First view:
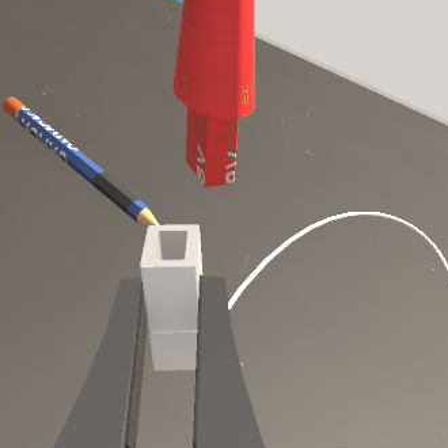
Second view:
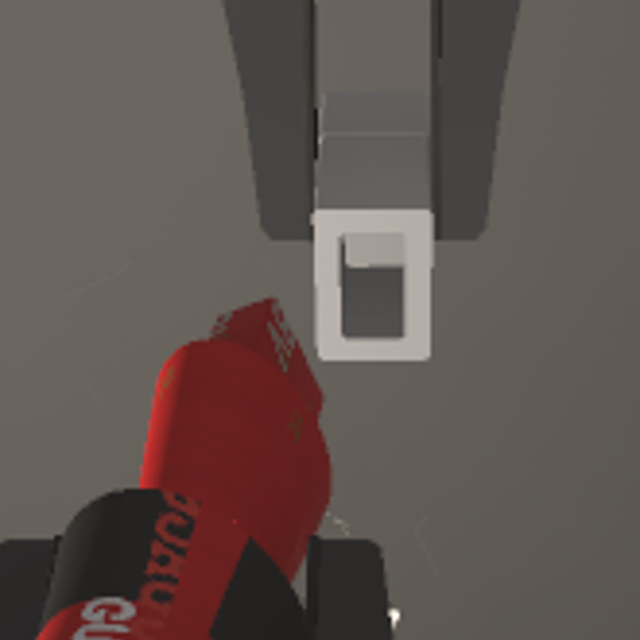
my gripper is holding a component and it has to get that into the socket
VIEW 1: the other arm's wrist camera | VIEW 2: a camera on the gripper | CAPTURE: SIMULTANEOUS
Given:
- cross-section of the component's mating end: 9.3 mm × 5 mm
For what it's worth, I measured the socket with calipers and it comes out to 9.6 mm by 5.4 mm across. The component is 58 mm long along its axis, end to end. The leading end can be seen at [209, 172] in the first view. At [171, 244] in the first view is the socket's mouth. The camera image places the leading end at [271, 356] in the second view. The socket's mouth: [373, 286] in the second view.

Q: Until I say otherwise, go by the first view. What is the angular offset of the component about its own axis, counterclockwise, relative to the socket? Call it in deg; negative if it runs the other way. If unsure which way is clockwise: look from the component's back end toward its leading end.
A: 22
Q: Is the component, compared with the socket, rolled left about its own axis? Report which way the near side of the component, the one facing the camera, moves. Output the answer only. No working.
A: No
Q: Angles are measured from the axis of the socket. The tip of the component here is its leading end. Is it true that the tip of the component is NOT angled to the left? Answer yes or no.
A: no
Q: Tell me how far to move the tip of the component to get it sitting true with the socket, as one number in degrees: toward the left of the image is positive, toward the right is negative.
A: -6°
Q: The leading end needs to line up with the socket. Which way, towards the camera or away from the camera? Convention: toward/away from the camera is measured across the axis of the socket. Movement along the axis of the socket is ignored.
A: Away
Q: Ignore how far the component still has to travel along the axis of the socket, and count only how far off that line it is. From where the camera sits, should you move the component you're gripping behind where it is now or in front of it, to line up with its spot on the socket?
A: Behind
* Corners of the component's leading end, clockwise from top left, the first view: [186, 161], [213, 158], [233, 183], [204, 187]
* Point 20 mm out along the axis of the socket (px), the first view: [160, 137]
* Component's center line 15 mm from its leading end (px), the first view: [214, 80]
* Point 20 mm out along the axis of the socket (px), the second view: [370, 416]
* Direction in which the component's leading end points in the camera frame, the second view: [0.11, -0.61, 0.79]
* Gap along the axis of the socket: 0.0148 m
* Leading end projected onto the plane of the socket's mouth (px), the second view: [280, 263]
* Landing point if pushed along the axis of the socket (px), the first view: [213, 250]
